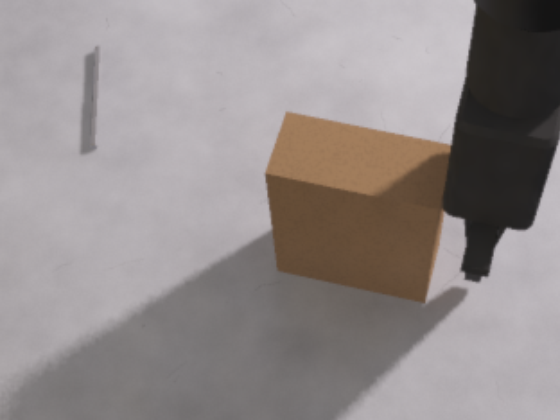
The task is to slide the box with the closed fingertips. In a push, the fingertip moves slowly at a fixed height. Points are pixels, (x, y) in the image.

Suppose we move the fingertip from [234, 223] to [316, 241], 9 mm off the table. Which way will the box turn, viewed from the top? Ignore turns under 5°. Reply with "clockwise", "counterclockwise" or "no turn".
no turn

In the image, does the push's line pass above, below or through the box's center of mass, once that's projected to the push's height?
Through it

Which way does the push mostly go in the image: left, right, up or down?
right
